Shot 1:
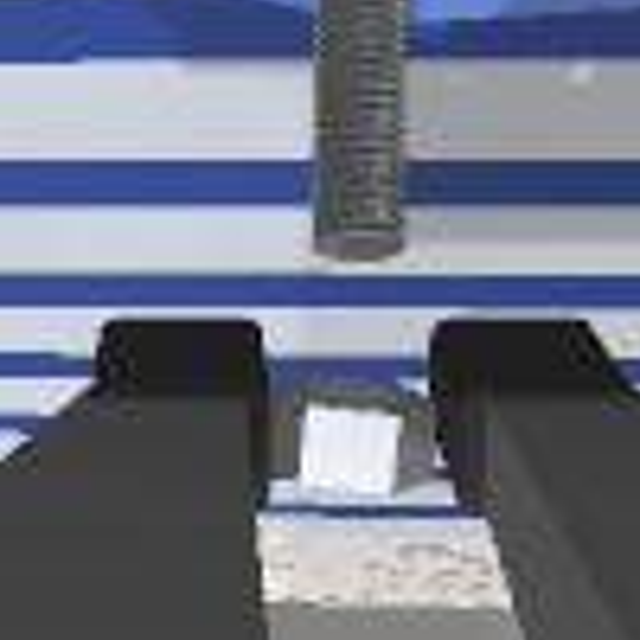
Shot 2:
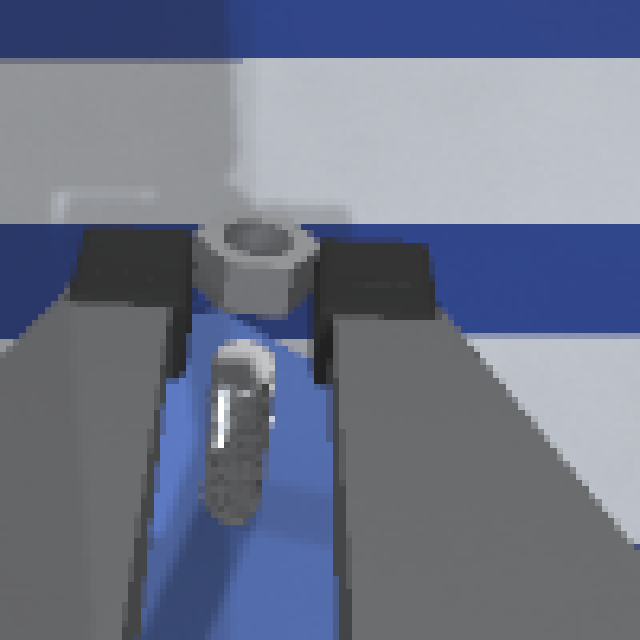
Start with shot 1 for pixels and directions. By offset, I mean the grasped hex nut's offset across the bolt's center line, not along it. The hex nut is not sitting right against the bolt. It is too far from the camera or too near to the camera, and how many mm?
Too far from the camera, by 2.6 mm.
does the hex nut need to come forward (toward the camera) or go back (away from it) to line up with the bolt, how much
forward, 2.6 mm
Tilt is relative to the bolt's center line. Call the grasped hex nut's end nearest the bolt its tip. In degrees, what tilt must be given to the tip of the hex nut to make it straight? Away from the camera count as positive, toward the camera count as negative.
+23°
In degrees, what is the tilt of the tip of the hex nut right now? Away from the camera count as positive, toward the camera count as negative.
-23°
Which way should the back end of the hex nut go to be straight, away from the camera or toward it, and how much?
Toward the camera, 23 degrees.
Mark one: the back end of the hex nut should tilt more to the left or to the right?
right
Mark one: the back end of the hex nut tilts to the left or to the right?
left
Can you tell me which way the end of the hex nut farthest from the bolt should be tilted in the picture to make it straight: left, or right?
Right
